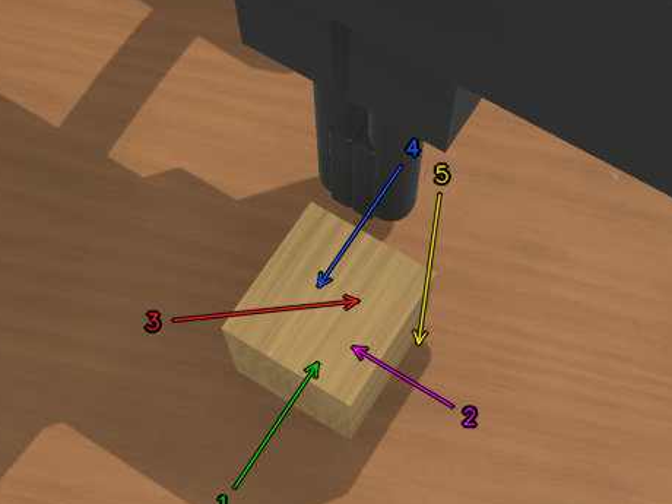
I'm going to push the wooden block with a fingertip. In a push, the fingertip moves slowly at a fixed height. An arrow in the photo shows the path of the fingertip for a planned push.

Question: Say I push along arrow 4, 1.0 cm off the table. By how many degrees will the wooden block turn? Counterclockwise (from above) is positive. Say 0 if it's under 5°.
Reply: 13
